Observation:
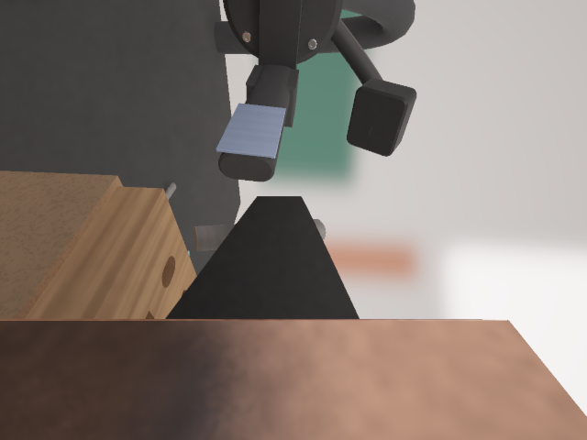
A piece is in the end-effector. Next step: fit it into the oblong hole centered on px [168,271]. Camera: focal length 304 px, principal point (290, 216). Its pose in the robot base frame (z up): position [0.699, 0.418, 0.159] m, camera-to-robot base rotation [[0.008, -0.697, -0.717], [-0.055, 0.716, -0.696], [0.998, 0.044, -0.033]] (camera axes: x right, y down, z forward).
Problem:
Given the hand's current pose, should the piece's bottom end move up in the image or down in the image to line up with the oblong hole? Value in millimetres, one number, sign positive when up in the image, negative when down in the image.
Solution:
-10.6
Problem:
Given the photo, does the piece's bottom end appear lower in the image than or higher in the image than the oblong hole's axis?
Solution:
higher
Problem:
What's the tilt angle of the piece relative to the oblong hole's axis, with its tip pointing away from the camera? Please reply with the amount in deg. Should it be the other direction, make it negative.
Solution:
-23
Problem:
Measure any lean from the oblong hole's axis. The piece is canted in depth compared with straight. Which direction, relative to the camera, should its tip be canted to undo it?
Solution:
Away from the camera
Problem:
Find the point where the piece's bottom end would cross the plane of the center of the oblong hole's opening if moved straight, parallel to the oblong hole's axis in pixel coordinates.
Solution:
(169, 237)
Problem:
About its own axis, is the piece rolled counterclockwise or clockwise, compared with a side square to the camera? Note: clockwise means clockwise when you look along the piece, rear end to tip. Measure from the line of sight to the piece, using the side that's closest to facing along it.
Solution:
counterclockwise
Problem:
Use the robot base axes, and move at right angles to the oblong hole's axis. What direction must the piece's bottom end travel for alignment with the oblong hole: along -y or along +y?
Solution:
+y
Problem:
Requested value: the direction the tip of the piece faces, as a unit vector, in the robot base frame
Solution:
[0.22, 0.34, -0.91]
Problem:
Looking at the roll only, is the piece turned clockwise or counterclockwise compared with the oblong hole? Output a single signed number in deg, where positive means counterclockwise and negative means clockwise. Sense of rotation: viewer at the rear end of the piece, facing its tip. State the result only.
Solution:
-17
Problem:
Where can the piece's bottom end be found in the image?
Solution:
(195, 238)
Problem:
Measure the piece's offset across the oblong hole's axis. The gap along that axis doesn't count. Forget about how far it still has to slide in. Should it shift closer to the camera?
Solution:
No
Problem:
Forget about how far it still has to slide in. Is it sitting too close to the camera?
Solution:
Yes
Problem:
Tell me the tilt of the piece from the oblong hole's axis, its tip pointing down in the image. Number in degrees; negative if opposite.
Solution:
+9
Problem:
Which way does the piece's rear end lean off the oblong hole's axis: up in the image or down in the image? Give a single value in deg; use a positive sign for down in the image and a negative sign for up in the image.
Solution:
-9
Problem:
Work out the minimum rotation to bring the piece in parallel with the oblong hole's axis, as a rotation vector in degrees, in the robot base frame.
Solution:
[-20, 13, 0]
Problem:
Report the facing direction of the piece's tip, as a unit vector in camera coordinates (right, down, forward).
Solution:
[-0.93, 0.05, -0.37]
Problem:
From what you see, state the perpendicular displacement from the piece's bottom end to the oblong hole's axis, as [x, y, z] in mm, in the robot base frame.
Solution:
[-8.2, 7.1, 0.0]
